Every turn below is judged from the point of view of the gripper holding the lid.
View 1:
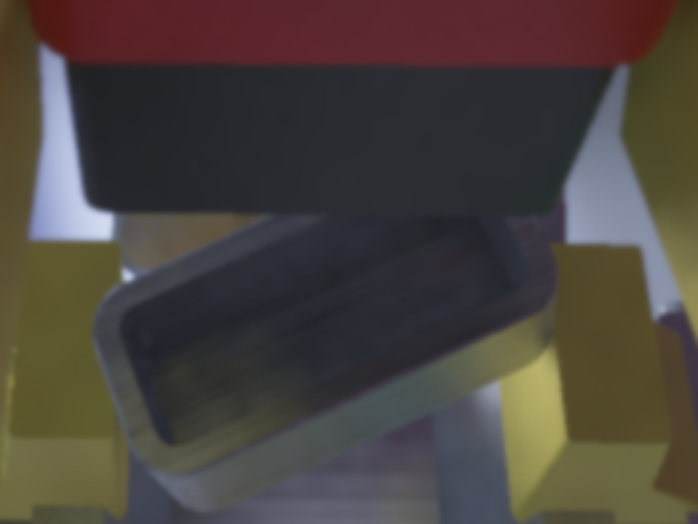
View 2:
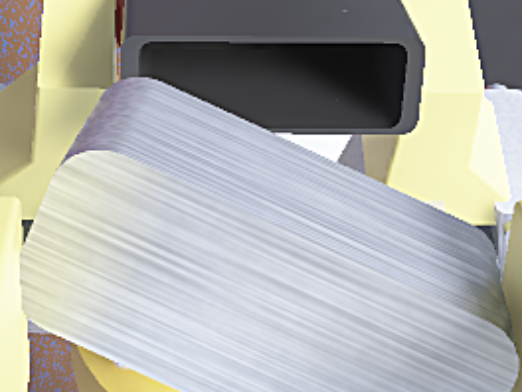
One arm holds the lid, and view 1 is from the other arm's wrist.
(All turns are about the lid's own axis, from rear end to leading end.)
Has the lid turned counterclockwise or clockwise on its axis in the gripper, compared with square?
clockwise

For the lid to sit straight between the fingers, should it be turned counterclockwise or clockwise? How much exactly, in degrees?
counterclockwise, 22.5 deg

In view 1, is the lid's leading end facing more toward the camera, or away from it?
toward
